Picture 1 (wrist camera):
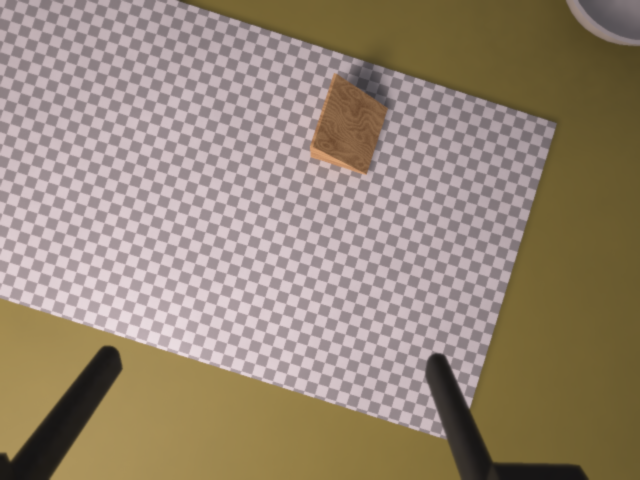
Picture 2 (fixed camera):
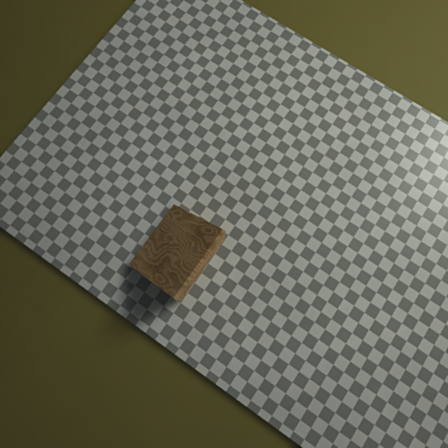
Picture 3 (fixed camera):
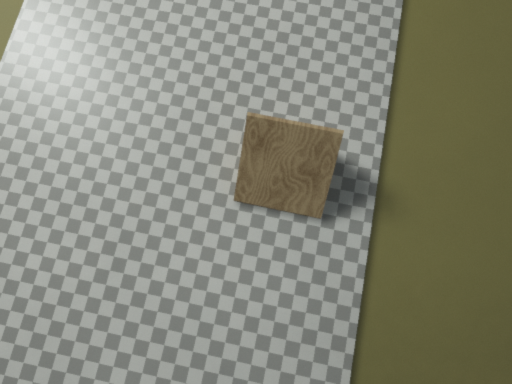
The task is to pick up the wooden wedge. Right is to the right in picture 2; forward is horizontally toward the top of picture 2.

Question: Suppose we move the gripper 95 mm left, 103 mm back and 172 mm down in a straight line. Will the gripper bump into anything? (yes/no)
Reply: yes
